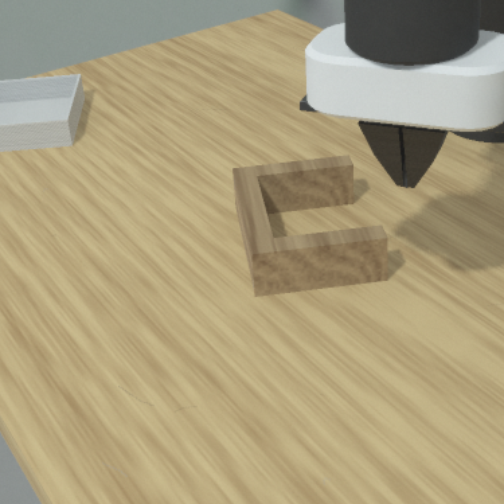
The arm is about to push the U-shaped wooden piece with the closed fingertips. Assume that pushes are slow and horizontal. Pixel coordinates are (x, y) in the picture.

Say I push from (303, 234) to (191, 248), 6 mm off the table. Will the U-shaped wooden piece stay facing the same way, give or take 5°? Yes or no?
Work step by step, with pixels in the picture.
In the picture, it goes mostly left.
The center of mass is at (288, 223). Projected to the push's height, it's at (289, 235).
The push's line passes through the center of mass.
Pushing left, through the center of mass, slides it with almost no turn.
Answer: Yes
